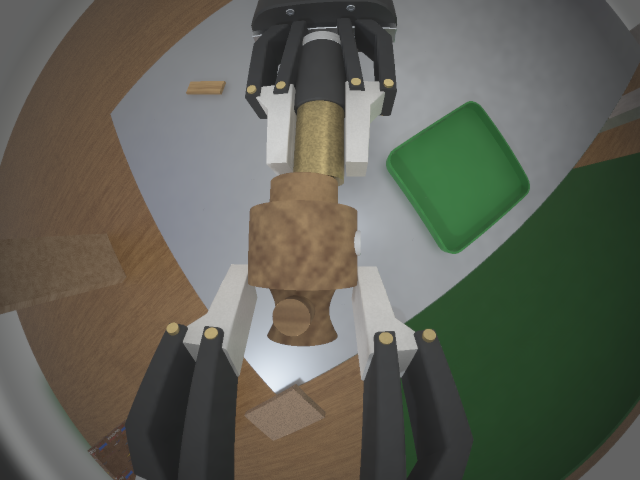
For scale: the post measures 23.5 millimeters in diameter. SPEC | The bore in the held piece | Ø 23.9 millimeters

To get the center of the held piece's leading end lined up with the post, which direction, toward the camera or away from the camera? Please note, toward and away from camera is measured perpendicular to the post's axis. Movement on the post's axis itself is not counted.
away
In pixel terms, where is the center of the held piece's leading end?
(304, 182)
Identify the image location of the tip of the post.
(318, 181)
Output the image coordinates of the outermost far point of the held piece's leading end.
(304, 191)
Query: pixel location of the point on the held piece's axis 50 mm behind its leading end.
(302, 297)
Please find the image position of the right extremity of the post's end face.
(343, 183)
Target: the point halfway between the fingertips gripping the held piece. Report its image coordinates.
(303, 283)
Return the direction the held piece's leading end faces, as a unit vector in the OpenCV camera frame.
[0.01, -1.00, 0.08]
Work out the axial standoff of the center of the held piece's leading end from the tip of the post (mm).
1.5 mm
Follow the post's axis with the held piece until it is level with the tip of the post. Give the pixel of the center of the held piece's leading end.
(304, 179)
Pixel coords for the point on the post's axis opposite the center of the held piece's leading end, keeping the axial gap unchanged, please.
(318, 185)
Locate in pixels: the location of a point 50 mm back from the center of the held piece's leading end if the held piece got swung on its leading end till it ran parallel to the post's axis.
(300, 297)
